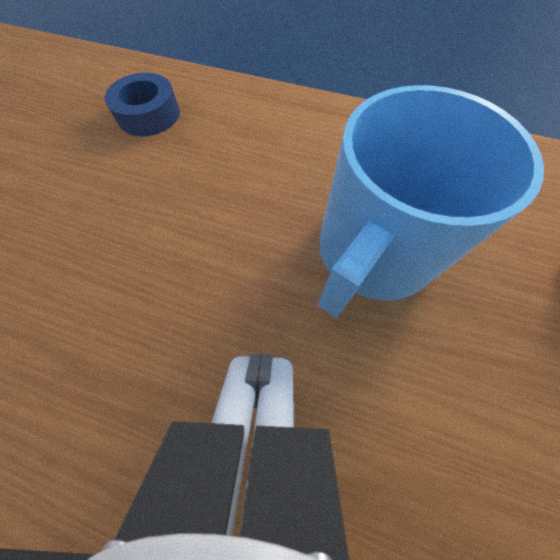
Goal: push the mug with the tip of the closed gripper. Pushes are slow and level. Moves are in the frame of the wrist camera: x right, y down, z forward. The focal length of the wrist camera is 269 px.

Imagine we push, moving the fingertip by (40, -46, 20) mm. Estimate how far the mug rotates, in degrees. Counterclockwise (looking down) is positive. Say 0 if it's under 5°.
0
